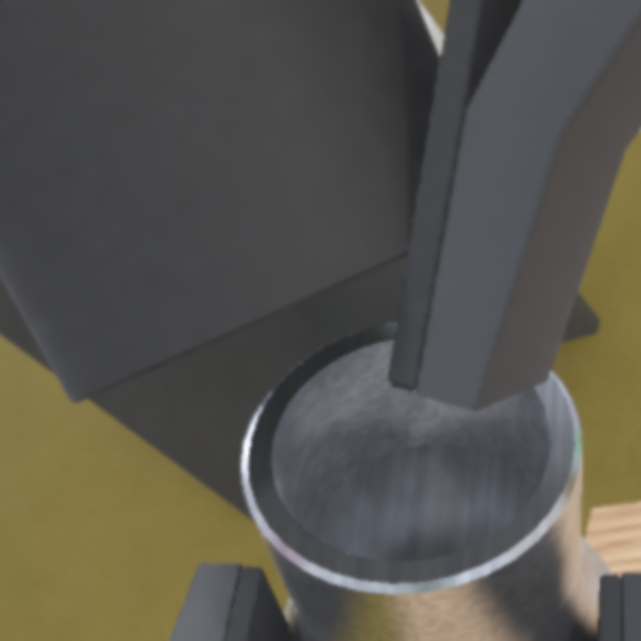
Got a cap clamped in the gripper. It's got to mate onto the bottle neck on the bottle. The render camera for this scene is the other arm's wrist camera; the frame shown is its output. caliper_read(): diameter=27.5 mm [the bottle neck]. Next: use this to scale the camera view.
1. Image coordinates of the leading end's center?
[293, 304]
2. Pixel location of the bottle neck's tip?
[411, 441]
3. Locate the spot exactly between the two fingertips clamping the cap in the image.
[209, 308]
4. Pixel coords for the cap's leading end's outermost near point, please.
[237, 333]
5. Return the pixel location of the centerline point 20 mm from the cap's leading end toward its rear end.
[157, 26]
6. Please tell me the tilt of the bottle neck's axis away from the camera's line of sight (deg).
38°
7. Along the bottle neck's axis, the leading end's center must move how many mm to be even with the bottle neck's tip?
13 mm
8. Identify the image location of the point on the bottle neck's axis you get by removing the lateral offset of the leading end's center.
[388, 331]
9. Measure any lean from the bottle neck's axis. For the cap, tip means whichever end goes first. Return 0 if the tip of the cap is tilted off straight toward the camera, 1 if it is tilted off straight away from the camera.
0
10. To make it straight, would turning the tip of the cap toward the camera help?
No
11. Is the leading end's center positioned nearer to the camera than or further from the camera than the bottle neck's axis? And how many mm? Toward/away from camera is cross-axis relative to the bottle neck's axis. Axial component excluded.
further, 5 mm
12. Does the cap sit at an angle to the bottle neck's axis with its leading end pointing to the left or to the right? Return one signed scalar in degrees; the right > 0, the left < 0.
11
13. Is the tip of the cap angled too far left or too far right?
Too far right
